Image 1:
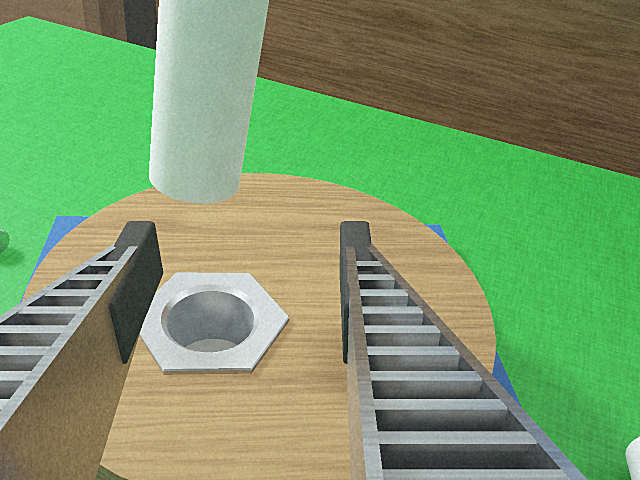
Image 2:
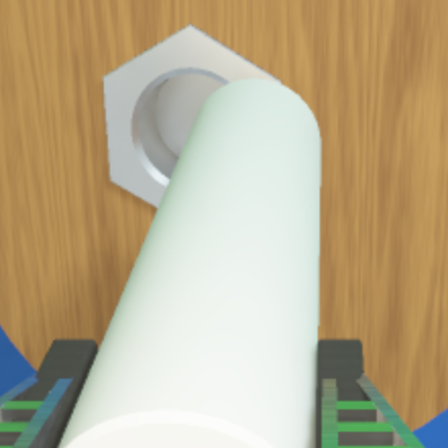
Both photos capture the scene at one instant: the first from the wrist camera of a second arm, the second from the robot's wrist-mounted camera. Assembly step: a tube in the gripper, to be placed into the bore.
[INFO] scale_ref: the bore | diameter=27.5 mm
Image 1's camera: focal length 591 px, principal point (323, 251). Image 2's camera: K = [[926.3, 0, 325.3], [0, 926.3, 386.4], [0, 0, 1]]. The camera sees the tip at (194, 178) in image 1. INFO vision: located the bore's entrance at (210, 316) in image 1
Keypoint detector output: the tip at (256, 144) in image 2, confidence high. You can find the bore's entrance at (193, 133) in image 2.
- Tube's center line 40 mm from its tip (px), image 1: (209, 46)
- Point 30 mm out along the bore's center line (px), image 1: (209, 240)
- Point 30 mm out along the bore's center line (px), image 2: (173, 157)
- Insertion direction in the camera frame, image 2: [0.02, -0.43, 0.90]
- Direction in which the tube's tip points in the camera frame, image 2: [0.00, -0.53, 0.85]
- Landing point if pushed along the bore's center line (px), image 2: (269, 114)
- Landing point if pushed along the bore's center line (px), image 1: (198, 277)

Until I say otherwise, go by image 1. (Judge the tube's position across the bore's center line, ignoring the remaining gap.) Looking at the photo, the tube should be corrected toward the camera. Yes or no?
Yes

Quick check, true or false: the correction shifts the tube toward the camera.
True

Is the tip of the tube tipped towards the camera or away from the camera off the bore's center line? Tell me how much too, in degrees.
Towards, 1°

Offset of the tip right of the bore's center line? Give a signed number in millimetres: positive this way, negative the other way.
-3.8

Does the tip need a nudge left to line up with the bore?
No

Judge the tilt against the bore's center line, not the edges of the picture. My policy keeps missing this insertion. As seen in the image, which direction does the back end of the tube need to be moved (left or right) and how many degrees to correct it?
Left, 7 degrees

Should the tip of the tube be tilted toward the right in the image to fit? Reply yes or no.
yes

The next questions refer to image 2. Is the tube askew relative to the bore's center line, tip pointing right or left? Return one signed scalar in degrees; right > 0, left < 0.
-1
